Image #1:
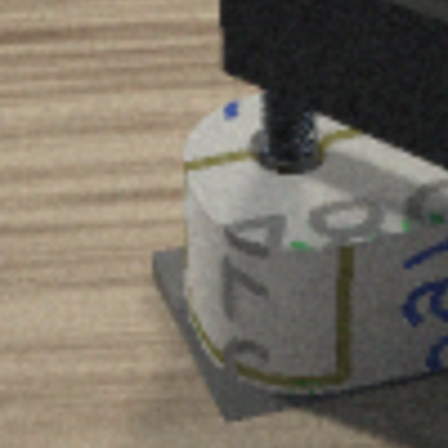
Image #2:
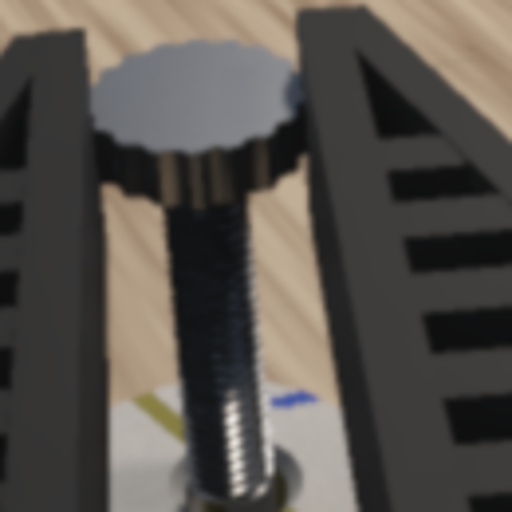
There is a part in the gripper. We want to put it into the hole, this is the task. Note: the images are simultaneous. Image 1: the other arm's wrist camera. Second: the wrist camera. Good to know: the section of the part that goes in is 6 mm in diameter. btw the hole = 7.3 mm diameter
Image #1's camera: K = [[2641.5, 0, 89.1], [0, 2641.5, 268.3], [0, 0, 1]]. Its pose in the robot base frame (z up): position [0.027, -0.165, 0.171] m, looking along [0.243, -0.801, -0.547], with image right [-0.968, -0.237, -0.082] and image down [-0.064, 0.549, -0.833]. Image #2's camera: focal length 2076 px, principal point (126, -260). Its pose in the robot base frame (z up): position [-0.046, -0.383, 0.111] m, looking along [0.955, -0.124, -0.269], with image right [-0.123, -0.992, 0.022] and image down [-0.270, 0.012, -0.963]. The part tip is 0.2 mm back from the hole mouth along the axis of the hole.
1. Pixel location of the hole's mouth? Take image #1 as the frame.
(291, 147)
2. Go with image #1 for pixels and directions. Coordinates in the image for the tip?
(288, 148)
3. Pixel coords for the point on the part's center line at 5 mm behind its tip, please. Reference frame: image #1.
(288, 111)
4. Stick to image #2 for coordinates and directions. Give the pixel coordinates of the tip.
(230, 477)
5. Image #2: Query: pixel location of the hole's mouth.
(235, 481)
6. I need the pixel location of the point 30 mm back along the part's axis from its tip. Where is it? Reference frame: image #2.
(195, 96)
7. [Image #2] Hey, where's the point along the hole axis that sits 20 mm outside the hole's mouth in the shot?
(214, 233)
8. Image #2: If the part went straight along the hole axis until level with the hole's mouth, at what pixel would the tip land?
(230, 479)
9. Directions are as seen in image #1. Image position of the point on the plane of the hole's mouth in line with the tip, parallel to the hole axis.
(288, 149)
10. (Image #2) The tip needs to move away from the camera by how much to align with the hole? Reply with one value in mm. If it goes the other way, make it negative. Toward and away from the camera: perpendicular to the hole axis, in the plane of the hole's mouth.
-0.2
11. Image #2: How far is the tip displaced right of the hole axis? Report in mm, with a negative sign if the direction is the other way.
-0.4
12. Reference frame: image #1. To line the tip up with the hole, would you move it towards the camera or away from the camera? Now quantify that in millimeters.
Away, 0.3 mm
